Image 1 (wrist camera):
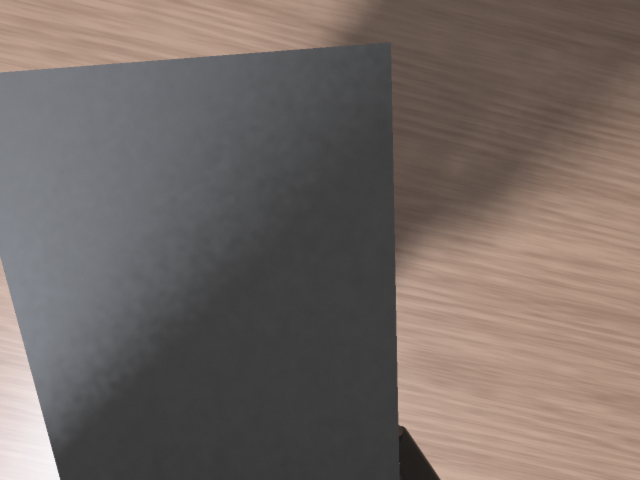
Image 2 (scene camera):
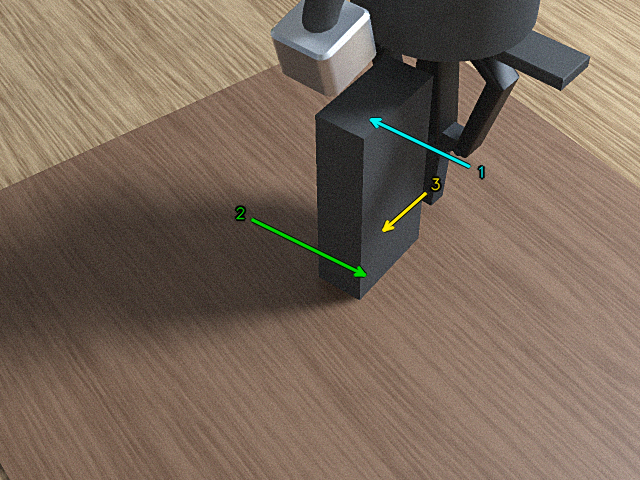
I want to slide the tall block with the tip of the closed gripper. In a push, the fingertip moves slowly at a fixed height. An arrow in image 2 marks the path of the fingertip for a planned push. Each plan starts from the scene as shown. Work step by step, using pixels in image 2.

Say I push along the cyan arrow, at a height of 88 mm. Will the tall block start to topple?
Center of mass: (372, 182)
Path: (468, 166) to (371, 119)
The push is 88 mm up, and the edge of the base is 12 mm past the center of mass.
Tipping takes table friction over about 0.1, and most tables have more.
Answer: Yes

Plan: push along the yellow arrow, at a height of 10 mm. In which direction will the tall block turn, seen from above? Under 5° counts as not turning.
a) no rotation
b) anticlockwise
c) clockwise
Center of mass: (372, 182)
Path: (425, 193) to (384, 229)
The line of the push goes through the center of mass.
That leaves almost no lever to turn it.
Answer: a
